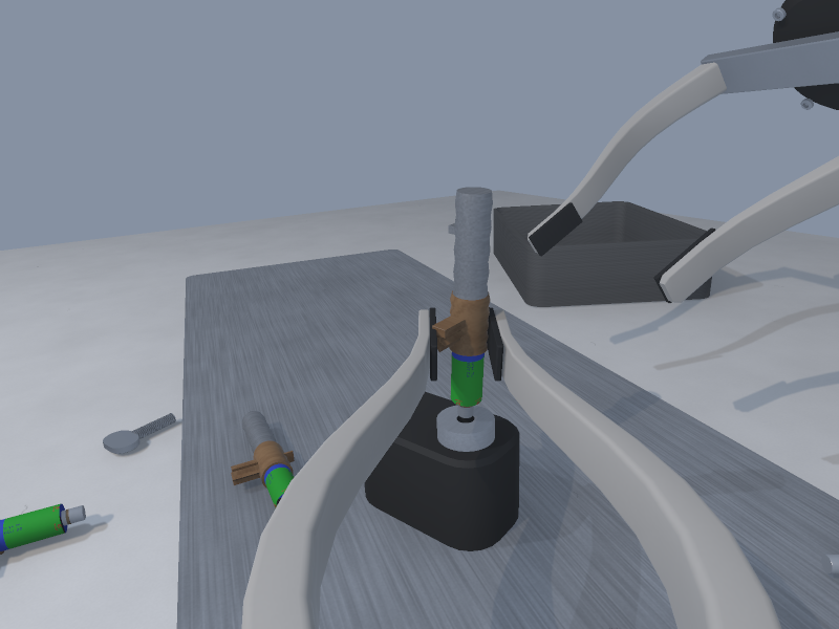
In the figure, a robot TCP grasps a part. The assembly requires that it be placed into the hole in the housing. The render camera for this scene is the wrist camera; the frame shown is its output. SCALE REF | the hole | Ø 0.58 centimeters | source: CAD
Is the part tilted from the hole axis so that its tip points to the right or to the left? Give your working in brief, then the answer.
Tip at [465, 413]
50 mm back along its center line: [471, 266]
If it were straight, that would be at [462, 262]
The difference has a component of 9.0 px to the right
At about 3.49 px/mm, that's 9.0 / 3.49 = 2.6 mm
Its upper end leans asin(2.6 / 50) = 3° that way, so its tip points to the left
=> left

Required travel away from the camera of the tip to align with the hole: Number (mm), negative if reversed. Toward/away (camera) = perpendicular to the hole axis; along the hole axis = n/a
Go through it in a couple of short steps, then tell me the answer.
Tip at [465, 413], hole at [465, 418]
Gap along the axis ≈ 0.4 mm
Pushed straight in, it lands at [465, 415]
Its miss has a component of 3.4 px further from the camera
Scale that way ≈ 1.58 px/mm
Offset = 3.4 / 1.58 = 2.2 mm
=> -2.2
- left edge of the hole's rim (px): [456, 418]
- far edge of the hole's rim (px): [465, 413]
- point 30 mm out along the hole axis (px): [463, 330]
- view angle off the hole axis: 60 degrees
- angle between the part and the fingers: 90 degrees
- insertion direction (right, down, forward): [0.05, 0.94, 0.33]
